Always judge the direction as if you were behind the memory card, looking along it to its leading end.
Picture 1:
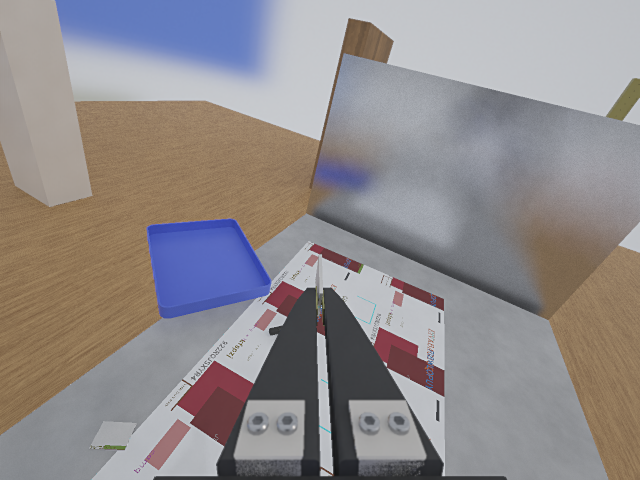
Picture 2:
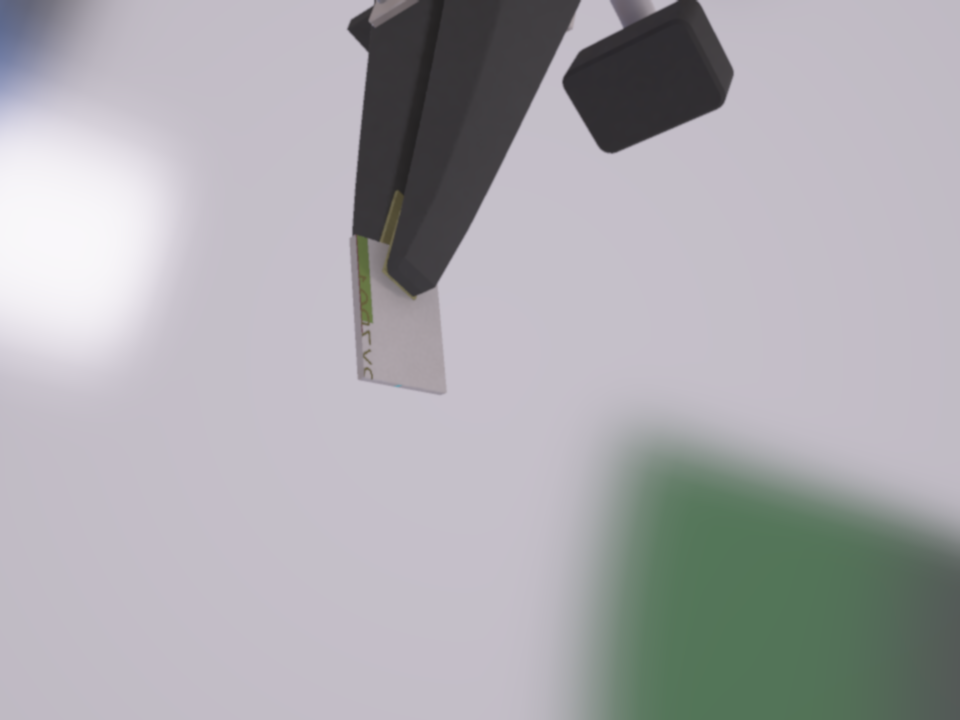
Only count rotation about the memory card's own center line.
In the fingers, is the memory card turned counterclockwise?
no
